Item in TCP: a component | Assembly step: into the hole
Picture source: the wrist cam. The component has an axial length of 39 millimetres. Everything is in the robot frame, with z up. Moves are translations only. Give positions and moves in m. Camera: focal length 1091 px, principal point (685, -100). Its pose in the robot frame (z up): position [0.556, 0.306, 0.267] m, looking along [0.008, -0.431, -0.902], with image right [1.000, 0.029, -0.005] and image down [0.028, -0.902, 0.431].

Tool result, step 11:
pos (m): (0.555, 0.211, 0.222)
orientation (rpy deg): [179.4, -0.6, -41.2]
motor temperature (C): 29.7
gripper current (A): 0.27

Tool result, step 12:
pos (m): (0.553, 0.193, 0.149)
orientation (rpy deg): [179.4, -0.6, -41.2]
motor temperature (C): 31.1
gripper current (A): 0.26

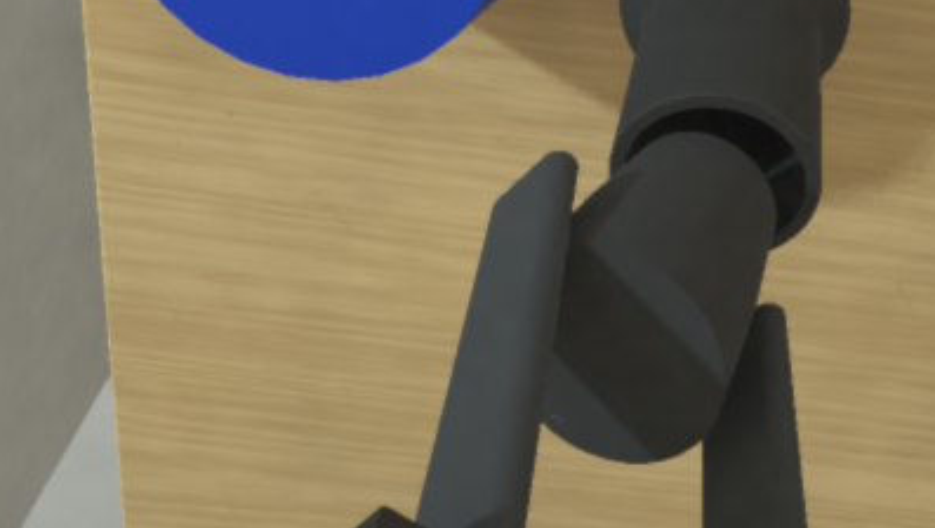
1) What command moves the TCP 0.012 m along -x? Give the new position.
(0.541, 0.193, 0.149)
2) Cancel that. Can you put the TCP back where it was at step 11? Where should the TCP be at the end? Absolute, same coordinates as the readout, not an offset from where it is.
(0.555, 0.211, 0.222)
